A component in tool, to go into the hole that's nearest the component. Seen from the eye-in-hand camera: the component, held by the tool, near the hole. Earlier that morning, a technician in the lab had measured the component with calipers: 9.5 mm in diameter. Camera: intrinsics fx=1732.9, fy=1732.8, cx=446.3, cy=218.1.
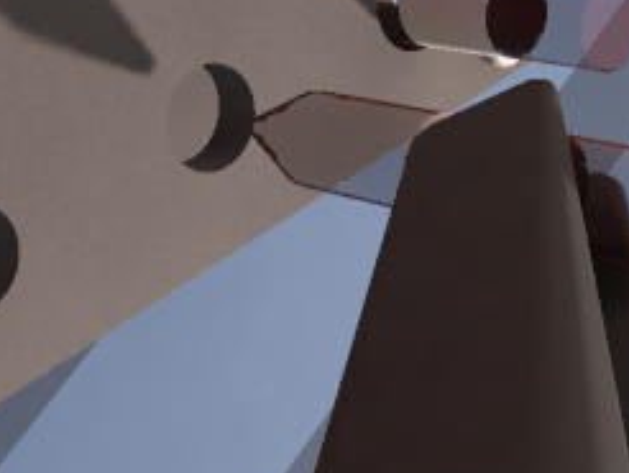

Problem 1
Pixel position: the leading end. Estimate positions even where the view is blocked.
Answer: (259, 127)

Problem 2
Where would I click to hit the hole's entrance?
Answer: (211, 118)

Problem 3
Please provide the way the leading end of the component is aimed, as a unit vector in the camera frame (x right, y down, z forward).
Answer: [-0.70, -0.17, 0.70]

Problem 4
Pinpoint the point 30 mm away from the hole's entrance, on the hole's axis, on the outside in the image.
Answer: (411, 161)

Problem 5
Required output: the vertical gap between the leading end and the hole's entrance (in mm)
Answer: 7

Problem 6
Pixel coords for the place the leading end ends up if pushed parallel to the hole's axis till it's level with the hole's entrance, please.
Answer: (216, 118)

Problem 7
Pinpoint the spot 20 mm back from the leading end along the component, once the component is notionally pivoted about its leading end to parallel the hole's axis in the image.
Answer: (394, 156)

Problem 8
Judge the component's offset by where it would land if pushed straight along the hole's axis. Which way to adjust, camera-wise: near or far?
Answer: Near.

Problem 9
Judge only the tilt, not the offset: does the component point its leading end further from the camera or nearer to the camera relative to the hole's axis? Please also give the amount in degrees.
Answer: 0°
